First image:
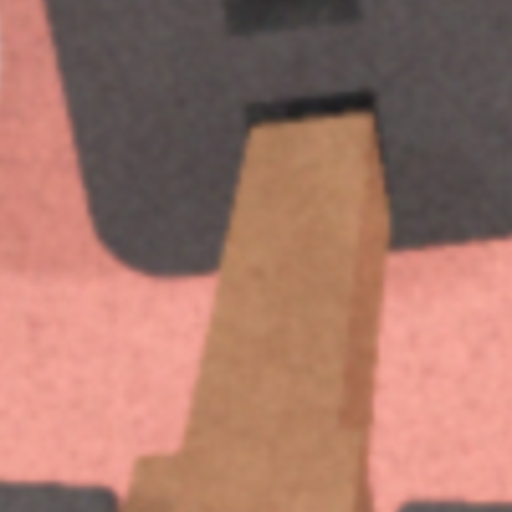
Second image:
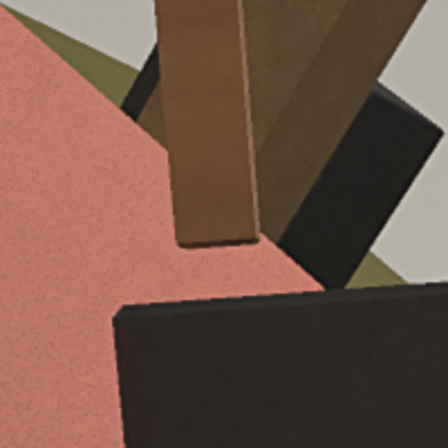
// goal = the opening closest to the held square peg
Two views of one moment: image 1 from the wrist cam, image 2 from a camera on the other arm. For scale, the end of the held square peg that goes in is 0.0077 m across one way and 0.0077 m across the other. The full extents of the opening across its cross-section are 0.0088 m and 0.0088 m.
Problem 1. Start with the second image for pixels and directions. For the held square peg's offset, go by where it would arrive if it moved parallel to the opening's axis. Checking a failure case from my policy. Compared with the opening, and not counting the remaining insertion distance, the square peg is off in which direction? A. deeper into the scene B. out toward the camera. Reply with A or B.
B
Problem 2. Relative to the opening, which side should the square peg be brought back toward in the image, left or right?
Left
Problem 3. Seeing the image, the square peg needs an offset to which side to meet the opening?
The left
